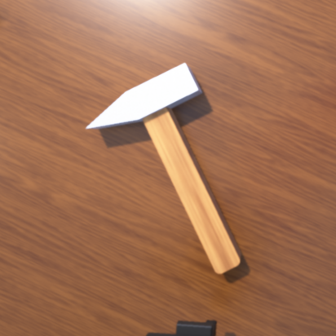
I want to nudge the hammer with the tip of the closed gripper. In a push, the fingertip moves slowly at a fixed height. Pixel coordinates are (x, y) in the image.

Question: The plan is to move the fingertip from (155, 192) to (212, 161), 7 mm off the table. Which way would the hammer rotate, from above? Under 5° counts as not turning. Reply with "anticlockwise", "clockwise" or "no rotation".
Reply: anticlockwise
